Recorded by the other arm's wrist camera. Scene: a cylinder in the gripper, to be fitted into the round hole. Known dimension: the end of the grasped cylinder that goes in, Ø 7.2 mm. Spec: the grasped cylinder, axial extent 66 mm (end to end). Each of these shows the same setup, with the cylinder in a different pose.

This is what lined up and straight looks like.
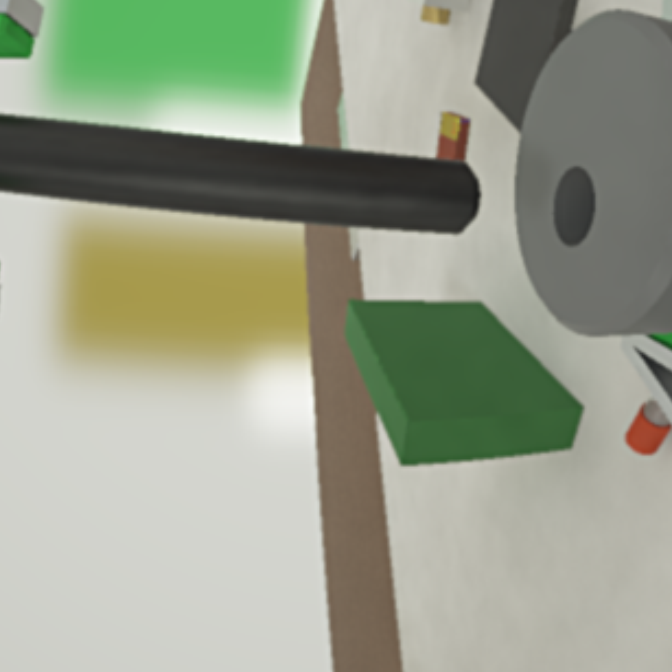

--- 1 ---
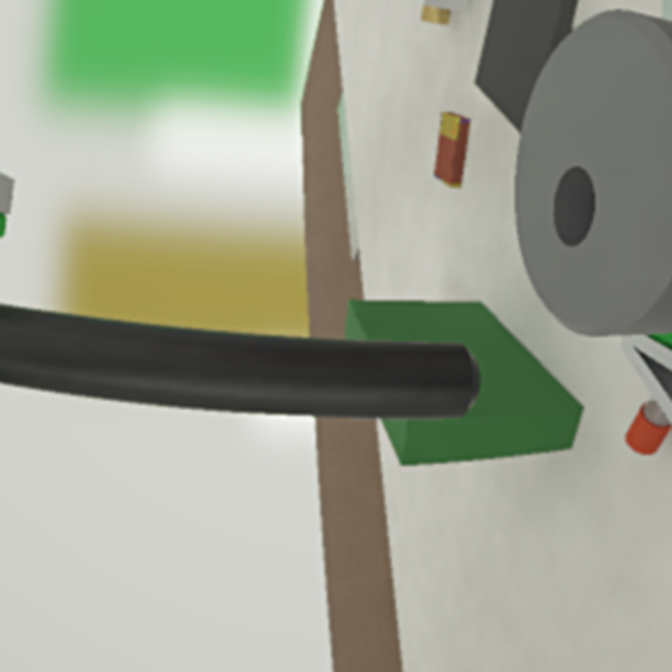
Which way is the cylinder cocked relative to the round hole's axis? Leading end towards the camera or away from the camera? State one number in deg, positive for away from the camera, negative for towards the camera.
0
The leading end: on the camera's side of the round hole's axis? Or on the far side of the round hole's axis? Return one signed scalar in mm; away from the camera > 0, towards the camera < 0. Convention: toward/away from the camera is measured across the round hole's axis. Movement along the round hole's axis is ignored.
-1.0
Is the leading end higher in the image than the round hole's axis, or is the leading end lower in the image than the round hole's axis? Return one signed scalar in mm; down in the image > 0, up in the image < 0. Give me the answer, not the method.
17.4
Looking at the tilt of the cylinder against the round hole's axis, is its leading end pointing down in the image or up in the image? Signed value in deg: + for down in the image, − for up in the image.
1
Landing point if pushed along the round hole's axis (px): [573, 375]

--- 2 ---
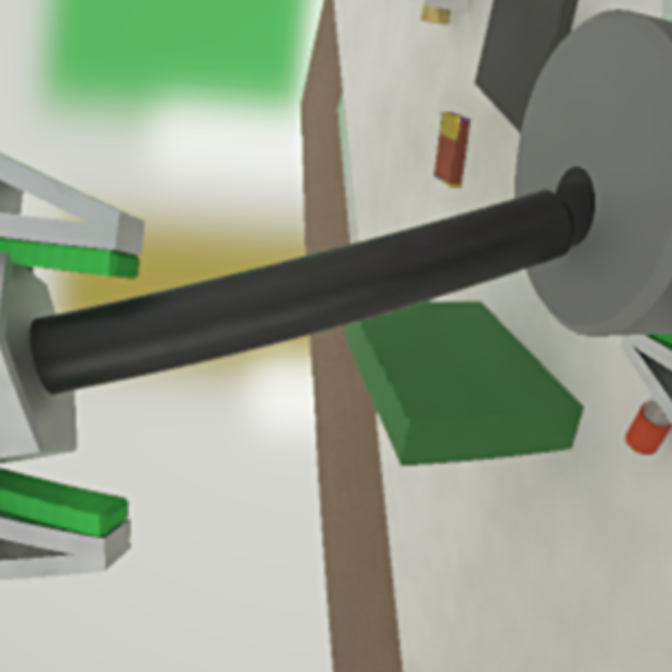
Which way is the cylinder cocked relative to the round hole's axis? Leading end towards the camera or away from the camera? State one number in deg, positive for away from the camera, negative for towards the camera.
1
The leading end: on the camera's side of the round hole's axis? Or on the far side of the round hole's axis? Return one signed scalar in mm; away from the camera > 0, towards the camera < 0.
0.1
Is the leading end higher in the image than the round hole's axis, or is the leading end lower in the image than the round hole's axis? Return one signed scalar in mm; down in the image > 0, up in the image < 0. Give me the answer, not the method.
1.5
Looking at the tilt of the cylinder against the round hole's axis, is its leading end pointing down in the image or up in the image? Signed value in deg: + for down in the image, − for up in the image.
-18
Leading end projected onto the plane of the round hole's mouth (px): [571, 220]

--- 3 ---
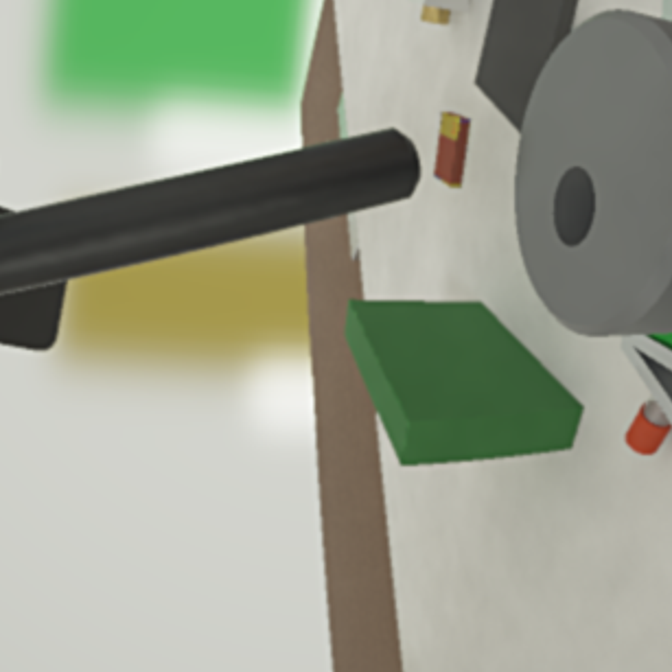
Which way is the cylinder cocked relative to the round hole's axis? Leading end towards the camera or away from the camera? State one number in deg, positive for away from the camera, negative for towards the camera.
4
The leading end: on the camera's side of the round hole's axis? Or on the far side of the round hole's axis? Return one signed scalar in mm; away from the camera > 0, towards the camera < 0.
2.7
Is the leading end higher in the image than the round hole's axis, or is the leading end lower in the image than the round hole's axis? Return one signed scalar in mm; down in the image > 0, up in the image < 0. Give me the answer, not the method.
-3.2
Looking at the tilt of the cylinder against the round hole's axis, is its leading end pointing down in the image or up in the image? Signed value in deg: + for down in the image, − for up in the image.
-18
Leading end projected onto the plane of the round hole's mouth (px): [562, 175]

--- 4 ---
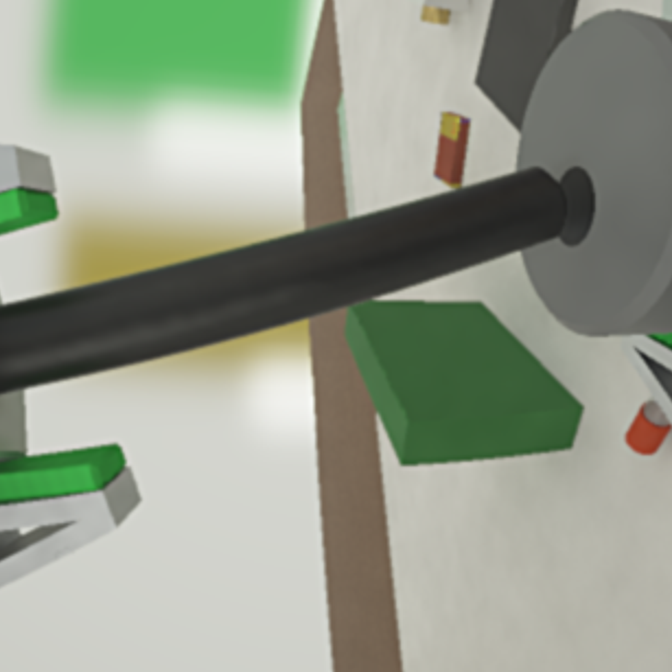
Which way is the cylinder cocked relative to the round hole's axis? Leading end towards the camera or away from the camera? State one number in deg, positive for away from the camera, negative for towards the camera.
5
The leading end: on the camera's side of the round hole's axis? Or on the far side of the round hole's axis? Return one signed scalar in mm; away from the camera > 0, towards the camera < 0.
-3.6
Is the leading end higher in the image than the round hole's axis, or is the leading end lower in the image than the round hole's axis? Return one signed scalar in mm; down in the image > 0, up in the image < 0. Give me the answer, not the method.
-0.5
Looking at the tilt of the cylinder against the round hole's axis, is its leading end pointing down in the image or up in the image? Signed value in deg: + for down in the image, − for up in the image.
-19
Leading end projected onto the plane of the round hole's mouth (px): [592, 202]

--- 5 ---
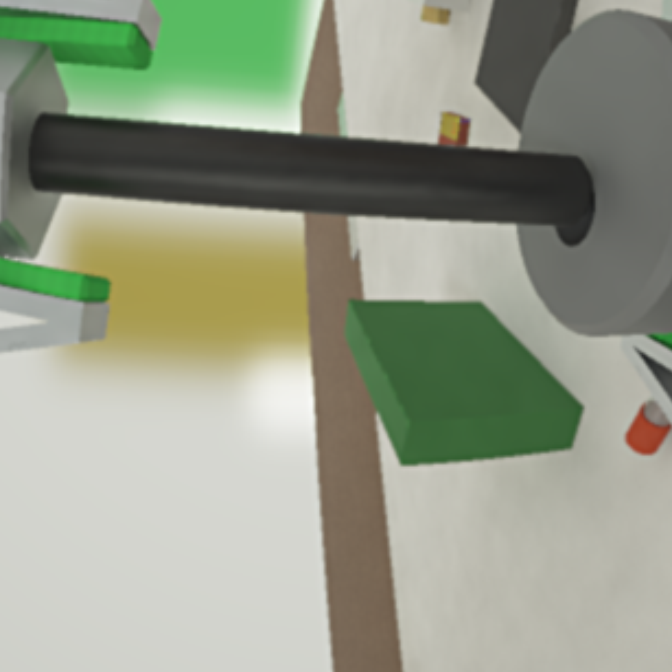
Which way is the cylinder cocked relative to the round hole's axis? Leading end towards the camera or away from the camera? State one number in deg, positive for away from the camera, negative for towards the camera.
-2
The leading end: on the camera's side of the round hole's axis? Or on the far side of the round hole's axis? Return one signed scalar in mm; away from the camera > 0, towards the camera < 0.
-1.8
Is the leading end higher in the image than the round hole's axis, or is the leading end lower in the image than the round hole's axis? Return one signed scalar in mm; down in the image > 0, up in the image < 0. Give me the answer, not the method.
-1.6
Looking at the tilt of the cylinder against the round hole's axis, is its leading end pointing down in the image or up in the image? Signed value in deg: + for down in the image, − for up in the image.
-1
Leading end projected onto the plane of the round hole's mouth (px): [583, 191]

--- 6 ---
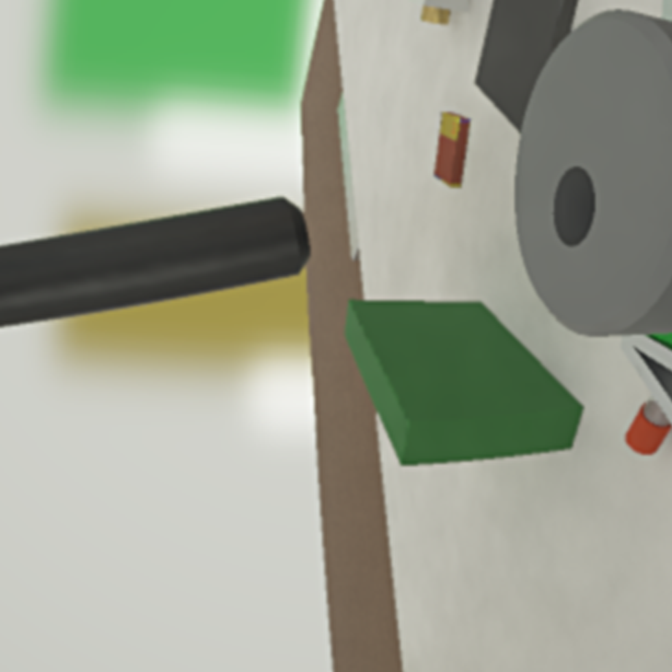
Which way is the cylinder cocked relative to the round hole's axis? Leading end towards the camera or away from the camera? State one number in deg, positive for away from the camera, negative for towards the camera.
2
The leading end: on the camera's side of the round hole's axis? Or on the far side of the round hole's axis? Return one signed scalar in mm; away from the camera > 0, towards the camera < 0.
-1.4
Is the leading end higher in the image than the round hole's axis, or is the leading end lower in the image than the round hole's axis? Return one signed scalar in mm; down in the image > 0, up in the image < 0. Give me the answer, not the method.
4.3
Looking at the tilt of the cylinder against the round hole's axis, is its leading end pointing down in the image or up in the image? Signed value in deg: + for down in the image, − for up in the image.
-16
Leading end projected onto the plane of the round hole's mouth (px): [577, 248]

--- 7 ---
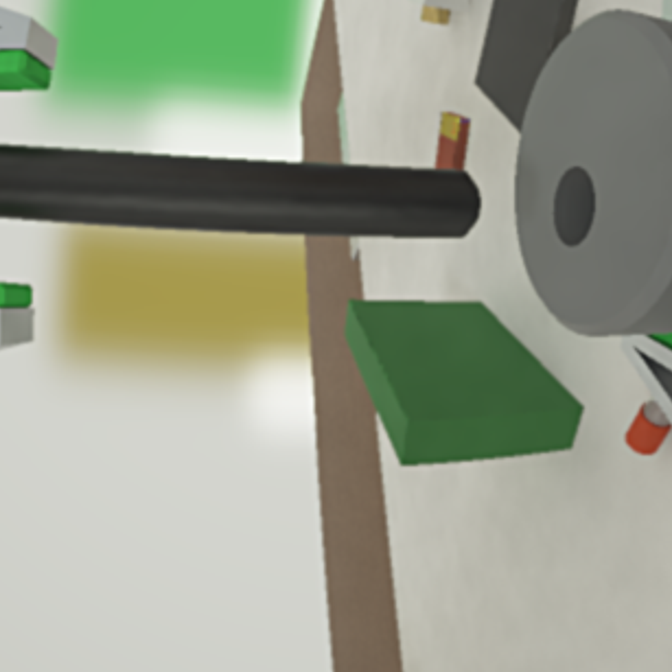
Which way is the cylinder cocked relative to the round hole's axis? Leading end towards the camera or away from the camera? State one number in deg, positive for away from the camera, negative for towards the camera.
2
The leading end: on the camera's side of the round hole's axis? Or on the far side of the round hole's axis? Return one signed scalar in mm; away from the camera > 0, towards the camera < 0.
4.2
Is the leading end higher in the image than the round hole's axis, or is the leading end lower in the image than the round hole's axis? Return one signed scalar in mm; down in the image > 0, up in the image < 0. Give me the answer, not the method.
0.6
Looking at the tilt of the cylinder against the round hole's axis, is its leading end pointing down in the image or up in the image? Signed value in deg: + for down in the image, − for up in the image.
-3
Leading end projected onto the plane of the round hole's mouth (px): [553, 210]
